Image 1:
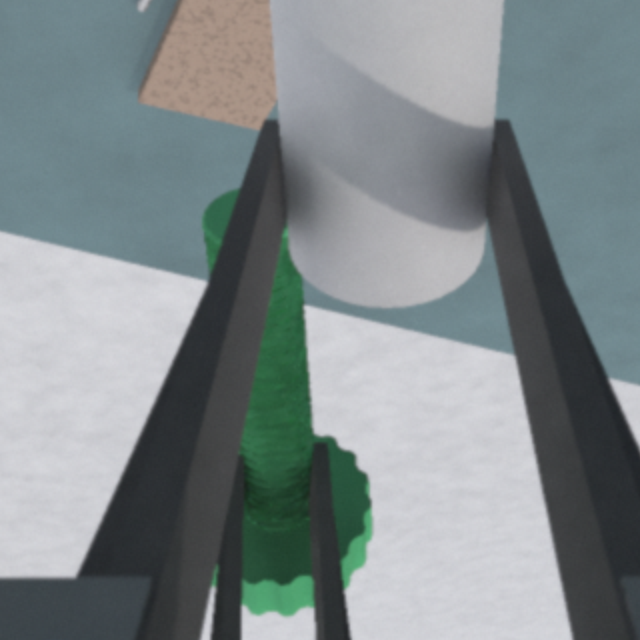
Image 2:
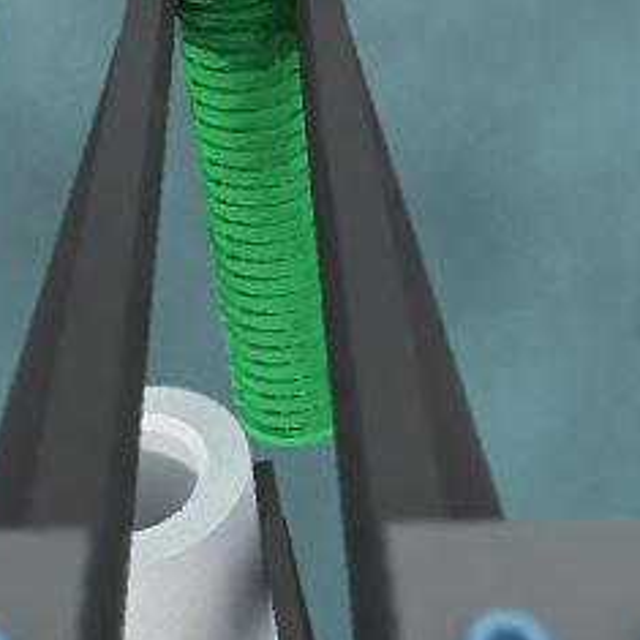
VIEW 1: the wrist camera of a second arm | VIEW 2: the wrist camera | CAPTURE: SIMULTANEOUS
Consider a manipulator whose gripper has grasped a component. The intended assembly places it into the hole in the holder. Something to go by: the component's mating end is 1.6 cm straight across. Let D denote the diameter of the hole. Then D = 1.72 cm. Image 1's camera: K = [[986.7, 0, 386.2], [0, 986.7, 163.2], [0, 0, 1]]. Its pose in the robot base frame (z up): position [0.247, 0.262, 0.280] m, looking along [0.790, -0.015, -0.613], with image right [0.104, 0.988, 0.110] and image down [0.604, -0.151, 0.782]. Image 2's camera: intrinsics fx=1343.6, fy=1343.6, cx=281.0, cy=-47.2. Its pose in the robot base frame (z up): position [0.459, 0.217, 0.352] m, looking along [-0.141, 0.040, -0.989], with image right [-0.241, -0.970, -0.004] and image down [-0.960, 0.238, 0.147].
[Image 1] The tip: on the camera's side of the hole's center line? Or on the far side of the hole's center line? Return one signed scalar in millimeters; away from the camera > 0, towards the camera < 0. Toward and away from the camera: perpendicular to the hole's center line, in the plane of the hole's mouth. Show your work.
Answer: Image 1: tip at [249, 214], hole at [386, 238]
Image 2: tip at [295, 405], hole at [129, 470]
Let g be the gap along the axis, d the offset away from image 1's camera, and s the offset to the right in image 1
s ≈ -21.6 mm
In image 1 it looks -3.9 mm out along the axis: 0.75 g - 0.65 d - 0.06 s = -3.9
In image 2 it looks 2.6 mm out along the axis: 0.73 g + 0.67 d + 0.14 s = 2.6
Solving: g = 0.2 mm, d = 8.2 mm
Final answer: 8.2
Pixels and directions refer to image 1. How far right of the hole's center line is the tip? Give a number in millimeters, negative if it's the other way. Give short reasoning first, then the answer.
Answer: Tip at [249, 214], hole at [386, 238]
Gap along the axis ≈ 0.1 mm
Pushed straight in, it lands at [249, 213]
Its miss has a component of 135.6 px left
Scale that way ≈ 6.29 px/mm
Offset = 135.6 / 6.29 = 21.6 mm
Final answer: -21.6
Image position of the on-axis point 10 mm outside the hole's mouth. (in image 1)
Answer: [386, 284]
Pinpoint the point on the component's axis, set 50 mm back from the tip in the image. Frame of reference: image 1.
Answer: [271, 414]
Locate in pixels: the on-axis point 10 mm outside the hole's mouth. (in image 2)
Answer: [117, 409]
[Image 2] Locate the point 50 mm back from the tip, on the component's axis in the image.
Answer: [251, 73]
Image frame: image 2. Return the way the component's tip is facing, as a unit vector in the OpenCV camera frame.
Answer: [0.11, 0.91, 0.40]
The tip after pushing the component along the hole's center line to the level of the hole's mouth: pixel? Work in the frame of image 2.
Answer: [295, 406]
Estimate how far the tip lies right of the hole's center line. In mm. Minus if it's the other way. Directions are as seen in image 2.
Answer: 22.4
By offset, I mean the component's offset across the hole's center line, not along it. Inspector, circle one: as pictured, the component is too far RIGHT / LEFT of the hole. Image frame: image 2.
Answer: Right
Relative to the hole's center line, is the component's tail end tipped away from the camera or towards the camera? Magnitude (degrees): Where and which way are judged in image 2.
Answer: 0 degrees
